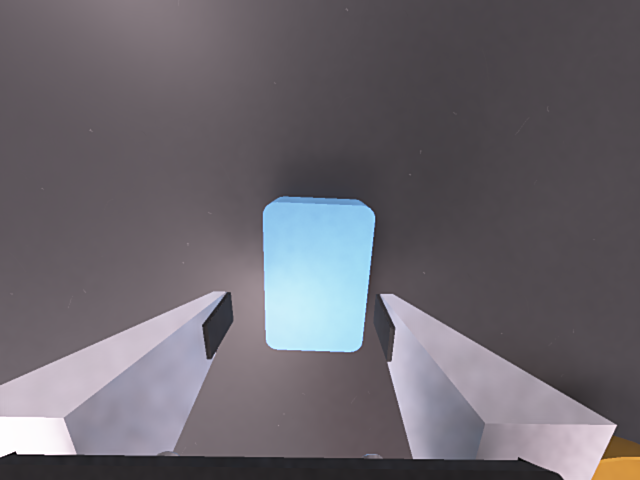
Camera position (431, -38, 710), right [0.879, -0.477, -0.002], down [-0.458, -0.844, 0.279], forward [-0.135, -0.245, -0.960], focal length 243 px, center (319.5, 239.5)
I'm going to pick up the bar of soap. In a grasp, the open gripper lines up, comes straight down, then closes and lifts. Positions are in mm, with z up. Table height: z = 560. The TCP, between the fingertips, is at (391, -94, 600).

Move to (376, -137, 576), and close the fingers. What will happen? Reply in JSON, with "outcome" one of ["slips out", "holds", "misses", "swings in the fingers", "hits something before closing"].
{"outcome": "slips out"}

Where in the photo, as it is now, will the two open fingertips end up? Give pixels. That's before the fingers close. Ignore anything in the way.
(262, 346) and (372, 348)
